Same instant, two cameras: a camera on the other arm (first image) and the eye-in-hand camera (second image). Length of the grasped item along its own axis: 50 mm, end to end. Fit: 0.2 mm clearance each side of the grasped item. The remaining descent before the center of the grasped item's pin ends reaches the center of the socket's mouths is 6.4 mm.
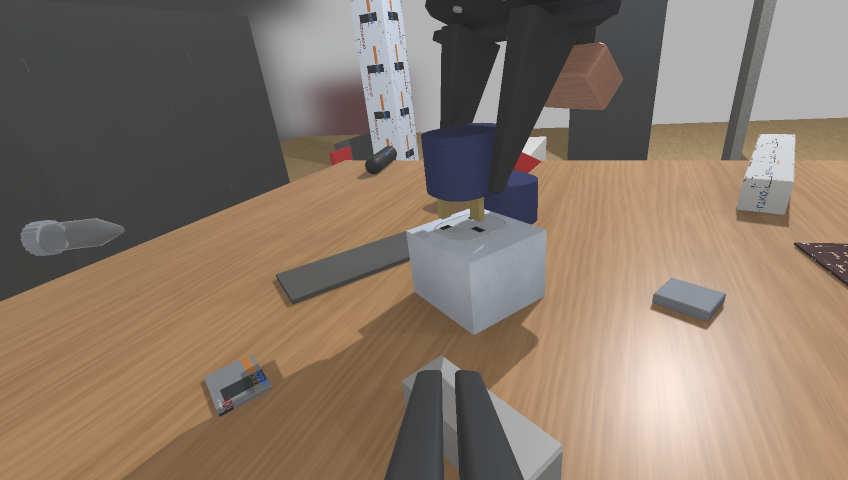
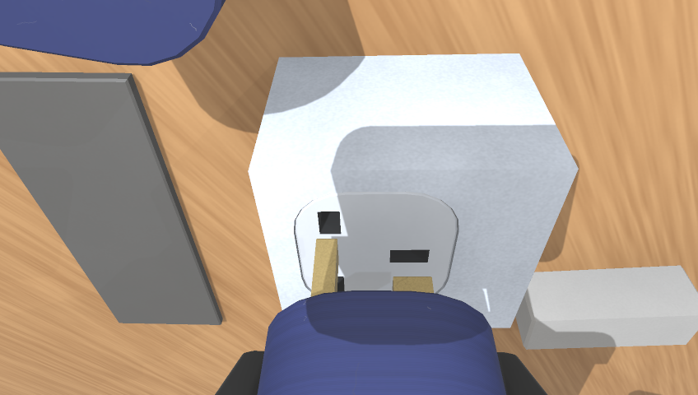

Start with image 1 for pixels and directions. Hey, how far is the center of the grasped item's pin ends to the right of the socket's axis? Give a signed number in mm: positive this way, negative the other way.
0

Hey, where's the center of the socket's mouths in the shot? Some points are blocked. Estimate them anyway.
(469, 226)

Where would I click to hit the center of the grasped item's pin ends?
(469, 216)

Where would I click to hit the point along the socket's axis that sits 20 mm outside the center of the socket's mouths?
(467, 194)

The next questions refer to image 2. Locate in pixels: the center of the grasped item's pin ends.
(375, 280)

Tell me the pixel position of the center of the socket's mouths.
(375, 256)

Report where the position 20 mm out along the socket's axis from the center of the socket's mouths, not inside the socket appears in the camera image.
(377, 339)

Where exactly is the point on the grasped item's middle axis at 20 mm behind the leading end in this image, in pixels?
(378, 372)

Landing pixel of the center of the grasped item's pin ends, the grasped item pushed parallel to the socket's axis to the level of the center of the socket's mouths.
(375, 256)

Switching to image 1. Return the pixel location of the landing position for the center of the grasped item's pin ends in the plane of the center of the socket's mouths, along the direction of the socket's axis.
(469, 226)

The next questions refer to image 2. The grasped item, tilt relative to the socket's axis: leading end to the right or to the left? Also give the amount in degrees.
0°
